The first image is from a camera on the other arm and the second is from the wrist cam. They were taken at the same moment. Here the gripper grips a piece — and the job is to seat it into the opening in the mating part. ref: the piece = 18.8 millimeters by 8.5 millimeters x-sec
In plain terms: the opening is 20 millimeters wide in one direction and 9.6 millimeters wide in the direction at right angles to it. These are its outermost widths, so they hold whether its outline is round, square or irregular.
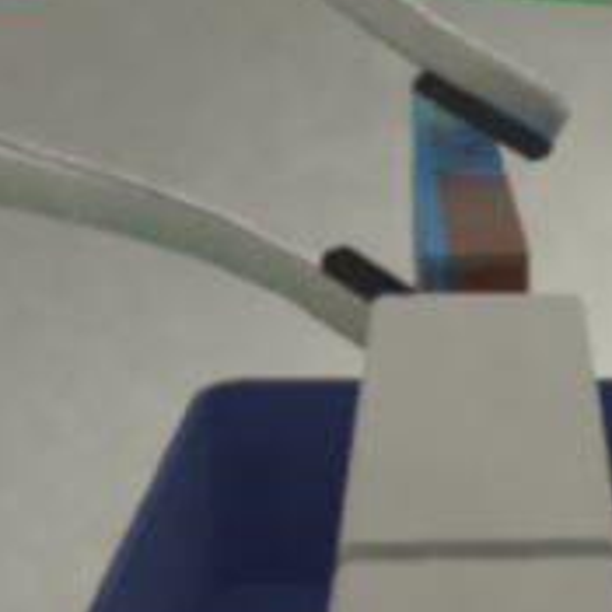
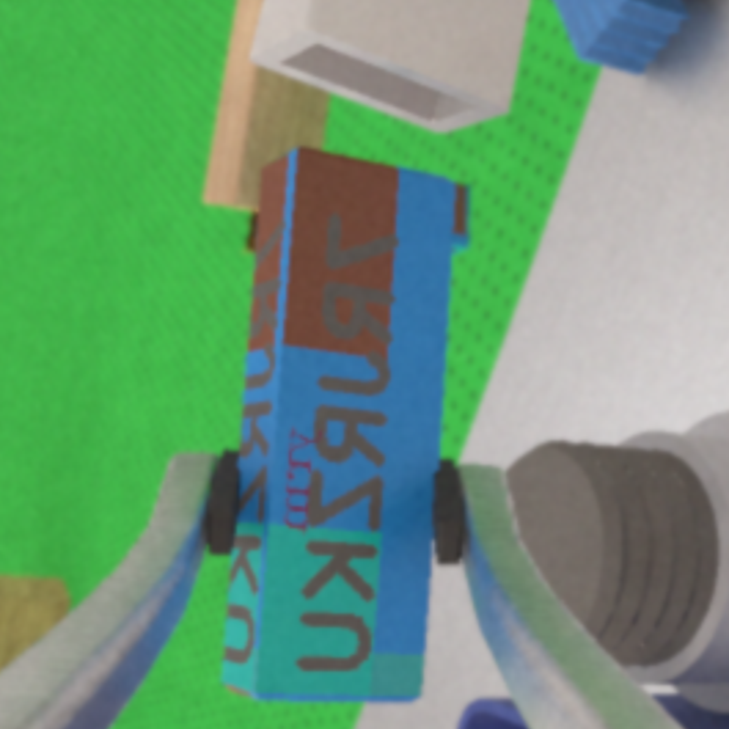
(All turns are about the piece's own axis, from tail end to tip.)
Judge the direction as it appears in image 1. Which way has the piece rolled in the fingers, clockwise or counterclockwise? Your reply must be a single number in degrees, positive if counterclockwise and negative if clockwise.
27.4
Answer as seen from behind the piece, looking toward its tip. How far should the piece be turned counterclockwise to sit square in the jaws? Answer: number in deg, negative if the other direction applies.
27.4
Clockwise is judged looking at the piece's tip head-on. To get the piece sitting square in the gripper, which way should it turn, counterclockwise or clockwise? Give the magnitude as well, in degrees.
clockwise, 27.4°
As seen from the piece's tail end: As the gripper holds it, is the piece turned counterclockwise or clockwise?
clockwise
